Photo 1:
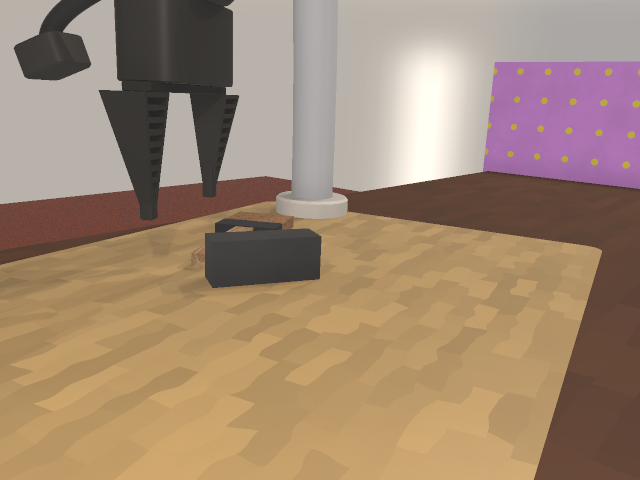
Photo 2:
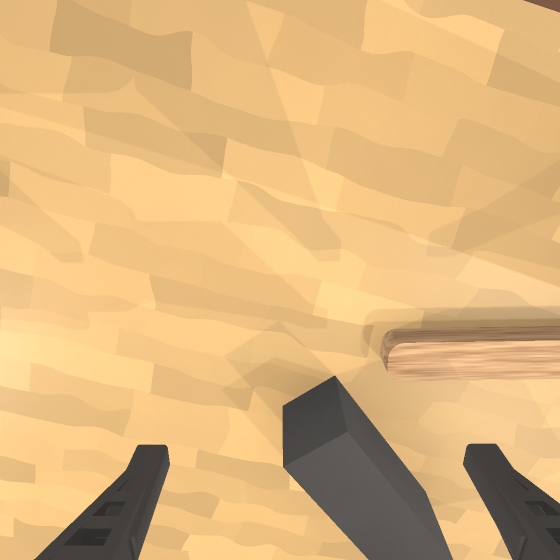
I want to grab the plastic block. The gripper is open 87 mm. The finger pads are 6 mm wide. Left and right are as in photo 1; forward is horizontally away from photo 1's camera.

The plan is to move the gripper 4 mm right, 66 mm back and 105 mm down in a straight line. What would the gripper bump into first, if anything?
The plastic block
